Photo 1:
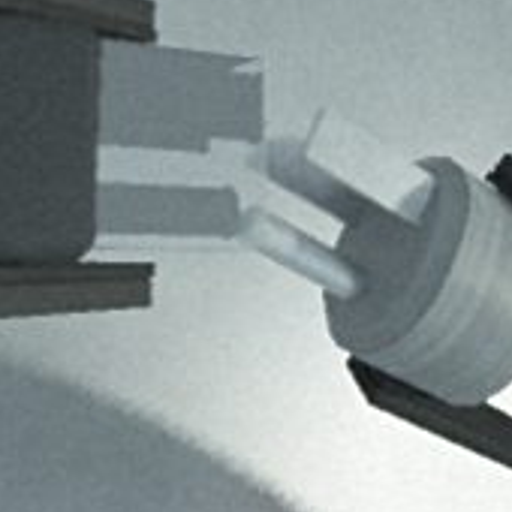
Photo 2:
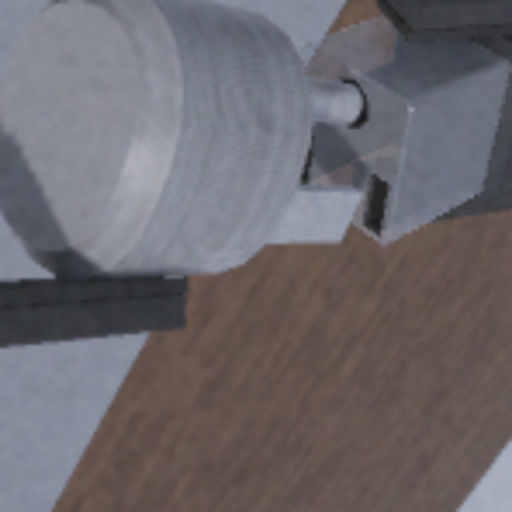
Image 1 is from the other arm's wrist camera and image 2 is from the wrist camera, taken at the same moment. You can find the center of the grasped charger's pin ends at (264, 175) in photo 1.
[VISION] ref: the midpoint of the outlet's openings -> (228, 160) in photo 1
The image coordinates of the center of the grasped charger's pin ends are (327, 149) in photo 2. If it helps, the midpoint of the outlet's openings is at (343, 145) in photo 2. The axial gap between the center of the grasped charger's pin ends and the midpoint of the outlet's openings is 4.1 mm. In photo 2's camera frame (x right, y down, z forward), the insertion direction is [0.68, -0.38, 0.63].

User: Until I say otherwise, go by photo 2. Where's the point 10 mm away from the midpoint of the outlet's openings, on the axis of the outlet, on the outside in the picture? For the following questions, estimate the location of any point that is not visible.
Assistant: (283, 172)
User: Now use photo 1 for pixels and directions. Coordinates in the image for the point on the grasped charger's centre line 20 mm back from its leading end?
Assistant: (391, 251)
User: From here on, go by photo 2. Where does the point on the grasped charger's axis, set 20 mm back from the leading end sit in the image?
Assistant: (213, 139)
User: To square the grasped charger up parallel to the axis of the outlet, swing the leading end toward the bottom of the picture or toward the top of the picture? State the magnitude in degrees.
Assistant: 17.0° up
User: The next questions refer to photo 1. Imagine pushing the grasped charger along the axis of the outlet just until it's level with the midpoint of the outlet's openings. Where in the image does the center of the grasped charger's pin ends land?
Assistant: (232, 173)
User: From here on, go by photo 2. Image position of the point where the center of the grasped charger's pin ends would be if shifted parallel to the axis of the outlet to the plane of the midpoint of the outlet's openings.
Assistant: (351, 138)
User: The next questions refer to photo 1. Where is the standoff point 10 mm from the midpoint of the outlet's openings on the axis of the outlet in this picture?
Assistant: (303, 165)
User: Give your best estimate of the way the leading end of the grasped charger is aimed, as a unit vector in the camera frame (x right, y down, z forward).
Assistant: [-0.75, -0.44, -0.49]
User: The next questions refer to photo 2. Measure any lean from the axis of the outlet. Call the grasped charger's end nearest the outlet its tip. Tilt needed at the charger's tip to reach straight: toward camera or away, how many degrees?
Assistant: Toward, 18.5°
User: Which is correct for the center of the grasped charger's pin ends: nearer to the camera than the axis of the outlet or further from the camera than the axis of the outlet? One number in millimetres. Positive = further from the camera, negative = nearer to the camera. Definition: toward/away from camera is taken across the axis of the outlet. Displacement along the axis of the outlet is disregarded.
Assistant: -1.9
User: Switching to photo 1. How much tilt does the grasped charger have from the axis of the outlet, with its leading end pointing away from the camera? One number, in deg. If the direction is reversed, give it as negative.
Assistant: +3.5
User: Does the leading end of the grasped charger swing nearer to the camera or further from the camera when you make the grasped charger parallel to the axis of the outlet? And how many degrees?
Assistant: 3.5° nearer
